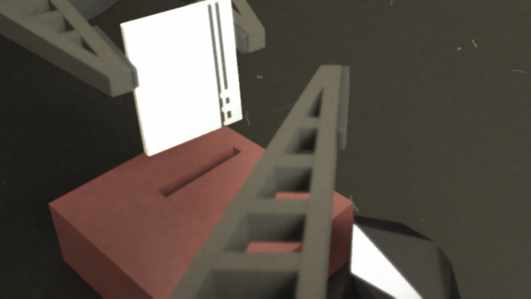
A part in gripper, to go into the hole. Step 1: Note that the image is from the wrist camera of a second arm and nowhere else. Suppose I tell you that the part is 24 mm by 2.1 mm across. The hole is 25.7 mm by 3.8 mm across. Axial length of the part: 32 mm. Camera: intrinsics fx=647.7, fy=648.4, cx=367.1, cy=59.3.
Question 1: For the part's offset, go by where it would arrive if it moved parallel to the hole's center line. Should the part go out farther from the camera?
Yes
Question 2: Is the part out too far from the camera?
No
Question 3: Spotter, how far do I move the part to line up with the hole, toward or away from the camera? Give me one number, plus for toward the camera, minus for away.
-15 mm
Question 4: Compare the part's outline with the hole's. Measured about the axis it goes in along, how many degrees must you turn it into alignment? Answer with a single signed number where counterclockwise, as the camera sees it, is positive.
+11 degrees
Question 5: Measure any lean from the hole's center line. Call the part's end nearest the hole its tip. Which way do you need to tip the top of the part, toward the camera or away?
toward
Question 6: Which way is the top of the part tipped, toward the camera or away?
away
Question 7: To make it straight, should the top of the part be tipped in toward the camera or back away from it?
It should be tipped 3 degrees in toward the camera.
